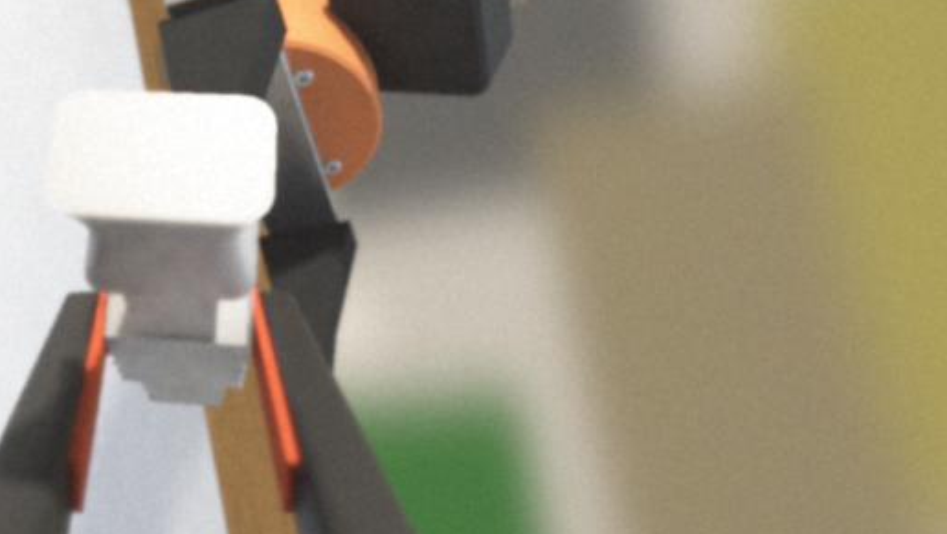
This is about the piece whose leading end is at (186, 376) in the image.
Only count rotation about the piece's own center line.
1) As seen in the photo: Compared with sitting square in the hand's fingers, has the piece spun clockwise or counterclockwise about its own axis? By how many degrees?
4.2 degrees clockwise
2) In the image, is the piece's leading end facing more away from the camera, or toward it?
Away
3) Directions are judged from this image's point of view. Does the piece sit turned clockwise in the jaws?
Yes
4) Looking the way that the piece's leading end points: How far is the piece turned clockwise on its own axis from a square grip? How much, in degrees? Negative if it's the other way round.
4.2
